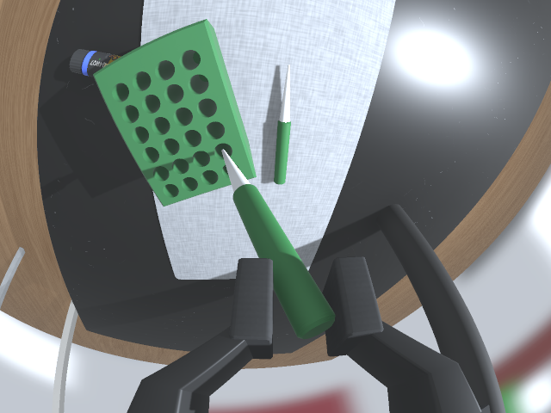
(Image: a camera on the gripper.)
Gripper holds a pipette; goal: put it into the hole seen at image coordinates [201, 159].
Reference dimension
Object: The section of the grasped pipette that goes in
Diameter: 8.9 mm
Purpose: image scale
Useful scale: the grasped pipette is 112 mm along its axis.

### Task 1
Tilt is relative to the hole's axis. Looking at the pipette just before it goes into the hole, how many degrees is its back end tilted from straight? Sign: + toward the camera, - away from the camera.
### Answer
+4°
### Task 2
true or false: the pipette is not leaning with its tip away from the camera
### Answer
false
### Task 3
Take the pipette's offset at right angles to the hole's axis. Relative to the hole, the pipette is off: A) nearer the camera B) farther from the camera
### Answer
A
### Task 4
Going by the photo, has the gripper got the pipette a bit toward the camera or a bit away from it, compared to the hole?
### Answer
A bit toward the camera, 7.2 mm.
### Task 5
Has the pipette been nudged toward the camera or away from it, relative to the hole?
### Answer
Toward it
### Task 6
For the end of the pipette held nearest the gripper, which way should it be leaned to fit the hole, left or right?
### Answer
left
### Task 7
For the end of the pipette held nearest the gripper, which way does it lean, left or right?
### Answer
right
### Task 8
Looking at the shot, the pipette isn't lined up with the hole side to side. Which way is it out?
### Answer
Right
